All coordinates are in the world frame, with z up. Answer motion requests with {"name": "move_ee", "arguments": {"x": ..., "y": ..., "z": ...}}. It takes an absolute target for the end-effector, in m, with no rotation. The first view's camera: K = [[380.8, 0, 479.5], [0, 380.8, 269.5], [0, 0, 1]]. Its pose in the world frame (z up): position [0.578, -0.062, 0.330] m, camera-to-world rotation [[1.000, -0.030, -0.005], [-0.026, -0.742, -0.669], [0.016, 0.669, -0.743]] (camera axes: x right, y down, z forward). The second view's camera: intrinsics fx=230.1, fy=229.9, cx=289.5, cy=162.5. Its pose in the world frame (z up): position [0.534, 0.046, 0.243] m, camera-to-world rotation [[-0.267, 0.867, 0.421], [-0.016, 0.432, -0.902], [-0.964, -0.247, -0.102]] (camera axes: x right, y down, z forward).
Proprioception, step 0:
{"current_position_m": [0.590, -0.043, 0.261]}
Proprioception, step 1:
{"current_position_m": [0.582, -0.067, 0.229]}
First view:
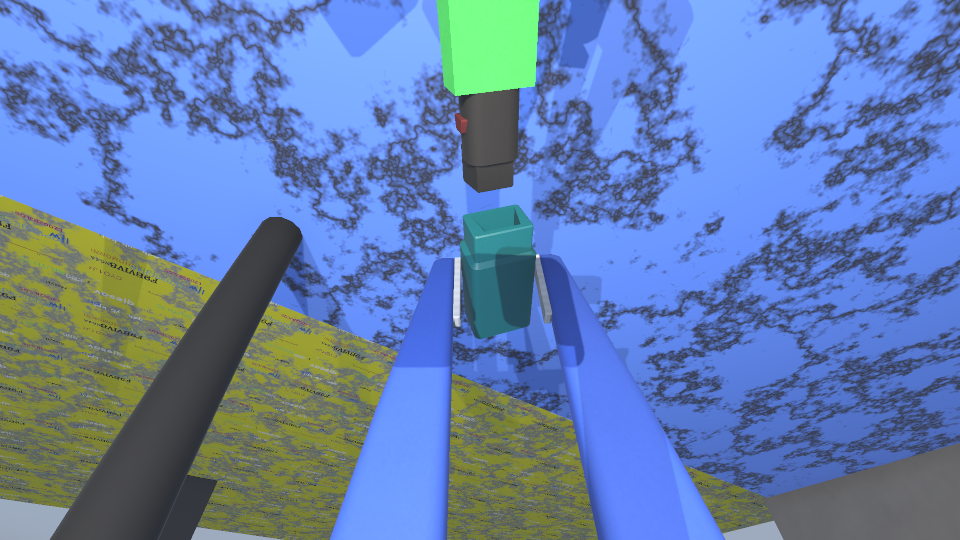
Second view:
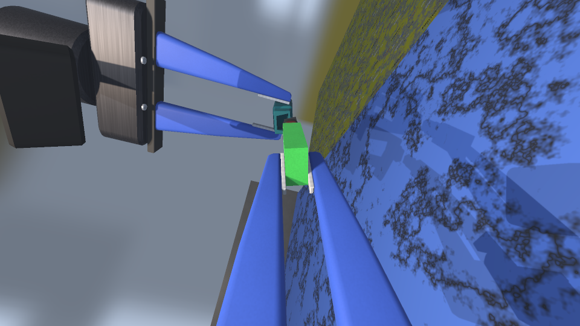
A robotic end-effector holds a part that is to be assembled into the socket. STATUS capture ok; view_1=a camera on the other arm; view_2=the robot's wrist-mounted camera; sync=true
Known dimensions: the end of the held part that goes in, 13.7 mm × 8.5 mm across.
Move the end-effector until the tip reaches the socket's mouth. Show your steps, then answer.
Now at [0.582, -0.067, 0.229]
Move by [0.002, -0.009, 0.006]
x: 0.582 + 0.002 = 0.584
y: -0.067 - 0.009 = -0.076
z: 0.229 + 0.006 = 0.235
Final answer: {"name": "move_ee", "arguments": {"x": 0.584, "y": -0.076, "z": 0.235}}
